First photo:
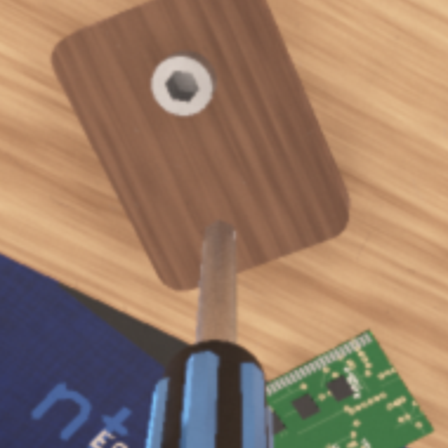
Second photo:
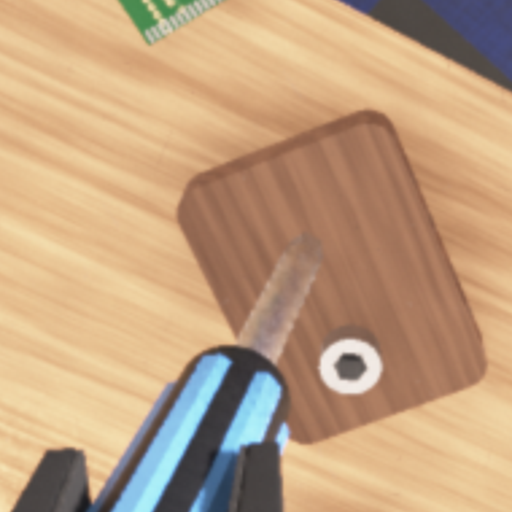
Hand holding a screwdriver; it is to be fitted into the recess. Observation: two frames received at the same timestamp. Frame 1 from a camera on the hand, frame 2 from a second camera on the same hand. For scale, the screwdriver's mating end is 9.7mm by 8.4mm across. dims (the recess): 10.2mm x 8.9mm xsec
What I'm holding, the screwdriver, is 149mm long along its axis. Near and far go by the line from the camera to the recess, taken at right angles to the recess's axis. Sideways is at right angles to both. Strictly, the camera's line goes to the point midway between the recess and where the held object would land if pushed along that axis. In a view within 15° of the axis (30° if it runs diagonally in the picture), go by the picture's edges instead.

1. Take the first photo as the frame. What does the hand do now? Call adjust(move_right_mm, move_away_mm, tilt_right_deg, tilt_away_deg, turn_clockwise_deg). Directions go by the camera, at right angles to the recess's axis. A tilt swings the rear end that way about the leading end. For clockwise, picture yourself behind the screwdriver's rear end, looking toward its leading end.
adjust(-30.4, -30.4, -8, 1, -20)
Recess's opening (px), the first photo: (181,86)
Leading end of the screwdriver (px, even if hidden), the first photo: (220,233)
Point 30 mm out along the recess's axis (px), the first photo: (161,111)
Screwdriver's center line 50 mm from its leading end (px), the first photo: (217,313)
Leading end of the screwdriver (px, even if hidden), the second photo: (307,248)
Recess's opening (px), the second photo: (350,367)
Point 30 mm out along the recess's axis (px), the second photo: (349,423)
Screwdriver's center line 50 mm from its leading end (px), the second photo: (268,327)
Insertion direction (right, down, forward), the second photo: [-0.01, -0.33, 0.94]
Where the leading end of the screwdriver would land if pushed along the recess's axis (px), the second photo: (308,232)
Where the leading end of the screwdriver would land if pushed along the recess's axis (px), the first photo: (225,220)

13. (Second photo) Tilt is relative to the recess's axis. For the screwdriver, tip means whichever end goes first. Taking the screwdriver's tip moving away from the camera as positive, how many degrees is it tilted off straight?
2.2°

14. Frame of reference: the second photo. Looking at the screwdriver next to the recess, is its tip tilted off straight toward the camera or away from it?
Its tip is tilted off away from the camera.

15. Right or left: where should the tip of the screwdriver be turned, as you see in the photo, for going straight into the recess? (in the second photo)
left
